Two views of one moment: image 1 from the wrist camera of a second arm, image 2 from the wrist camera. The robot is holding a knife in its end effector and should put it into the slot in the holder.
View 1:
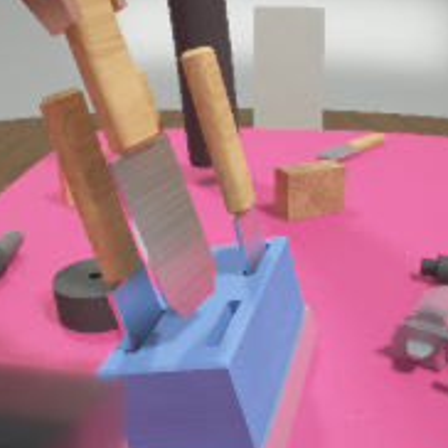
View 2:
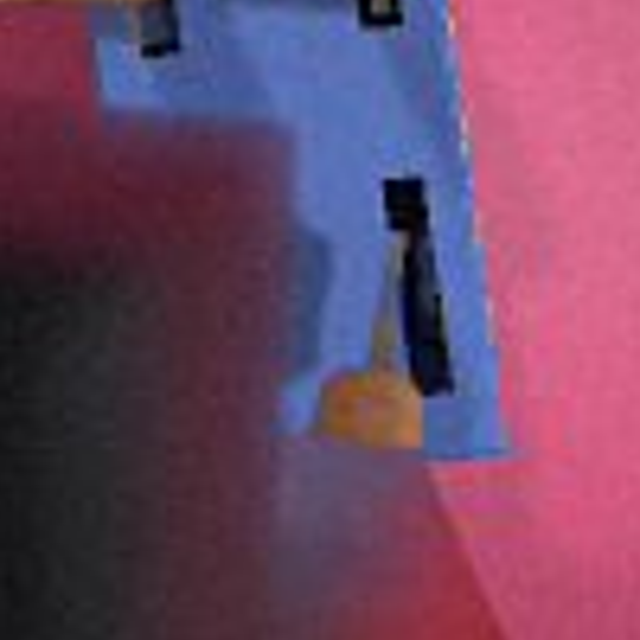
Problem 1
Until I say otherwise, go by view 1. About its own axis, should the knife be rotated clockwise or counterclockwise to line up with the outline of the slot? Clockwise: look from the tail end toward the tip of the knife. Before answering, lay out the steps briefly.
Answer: Across its tip, its midline runs from (184, 318) to (214, 290)
Matched to the slot, that would run from (191, 318) to (207, 291)
So it's rolled about 18° clockwise
Answer: counterclockwise
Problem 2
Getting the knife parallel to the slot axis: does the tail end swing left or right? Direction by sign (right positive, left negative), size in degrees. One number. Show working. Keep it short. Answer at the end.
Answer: Tip at (199, 304)
50 mm back along its center line: (144, 163)
If it were straight, that would be at (152, 160)
The difference has a component of 8.5 px left
At about 3.33 px/mm, that's 8.5 / 3.33 = 2.6 mm
Its tail end leans asin(2.6 / 50) = 3° that way, so its tip points right
Answer: 3
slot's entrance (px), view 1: (223, 322)
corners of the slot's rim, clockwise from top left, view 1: (227, 301), (242, 299), (218, 346), (201, 347)
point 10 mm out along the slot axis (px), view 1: (214, 296)
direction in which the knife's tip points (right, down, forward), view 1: [0.32, 0.85, 0.43]
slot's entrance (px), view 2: (417, 287)
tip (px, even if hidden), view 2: (383, 320)
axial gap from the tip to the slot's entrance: 8.8 mm
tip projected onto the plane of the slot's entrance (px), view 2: (382, 308)
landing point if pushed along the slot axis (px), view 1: (207, 326)
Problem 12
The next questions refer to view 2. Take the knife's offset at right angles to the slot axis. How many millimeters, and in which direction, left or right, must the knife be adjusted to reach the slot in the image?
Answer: 4.7 mm, right
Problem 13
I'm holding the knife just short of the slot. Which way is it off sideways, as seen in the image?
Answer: Left.
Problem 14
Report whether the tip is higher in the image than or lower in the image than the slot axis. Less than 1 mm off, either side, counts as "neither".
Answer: lower
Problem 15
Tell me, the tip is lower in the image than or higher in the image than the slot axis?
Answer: lower
